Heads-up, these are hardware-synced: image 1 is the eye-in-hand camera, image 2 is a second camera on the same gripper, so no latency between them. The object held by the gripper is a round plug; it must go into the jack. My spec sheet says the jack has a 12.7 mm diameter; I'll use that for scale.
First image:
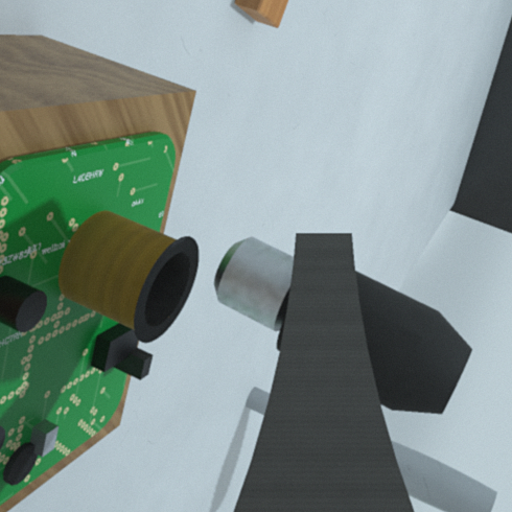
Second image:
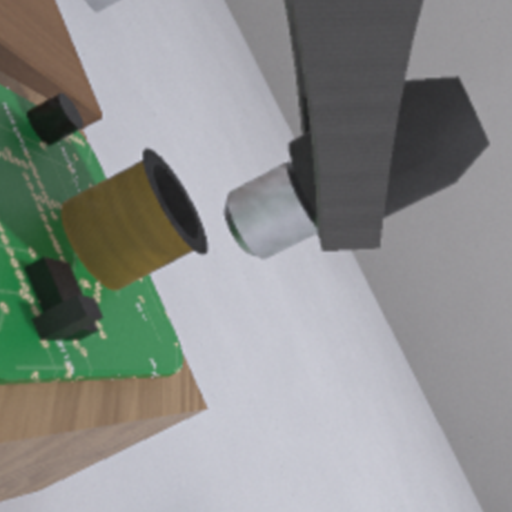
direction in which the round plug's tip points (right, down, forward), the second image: [-0.89, 0.41, 0.20]
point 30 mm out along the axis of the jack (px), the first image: (338, 364)
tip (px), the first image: (227, 265)
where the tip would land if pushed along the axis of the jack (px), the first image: (196, 251)
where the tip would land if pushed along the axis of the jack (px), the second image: (205, 247)
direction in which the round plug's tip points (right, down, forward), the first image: [-0.88, -0.42, 0.21]

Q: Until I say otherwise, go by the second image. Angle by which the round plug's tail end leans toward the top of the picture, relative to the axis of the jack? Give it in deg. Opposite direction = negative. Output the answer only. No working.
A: 0
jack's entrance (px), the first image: (168, 289)
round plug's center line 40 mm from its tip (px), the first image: (451, 378)

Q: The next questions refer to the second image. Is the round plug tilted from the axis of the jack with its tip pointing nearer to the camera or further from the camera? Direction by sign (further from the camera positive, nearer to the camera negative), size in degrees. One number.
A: 5
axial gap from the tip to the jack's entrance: 5.9 mm
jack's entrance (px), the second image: (176, 202)
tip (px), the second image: (238, 230)

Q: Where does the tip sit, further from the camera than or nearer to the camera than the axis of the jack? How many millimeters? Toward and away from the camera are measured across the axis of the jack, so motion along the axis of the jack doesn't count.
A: further, 2.4 mm

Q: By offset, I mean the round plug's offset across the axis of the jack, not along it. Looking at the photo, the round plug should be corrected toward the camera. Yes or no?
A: Yes
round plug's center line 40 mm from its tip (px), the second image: (468, 113)
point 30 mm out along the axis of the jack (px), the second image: (349, 112)

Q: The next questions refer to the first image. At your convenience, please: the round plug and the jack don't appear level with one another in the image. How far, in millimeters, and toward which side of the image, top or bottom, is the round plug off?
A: Toward the top, 7.4 mm

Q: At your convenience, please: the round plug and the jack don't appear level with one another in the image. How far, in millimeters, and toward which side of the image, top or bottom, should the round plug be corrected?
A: Toward the bottom, 7.4 mm
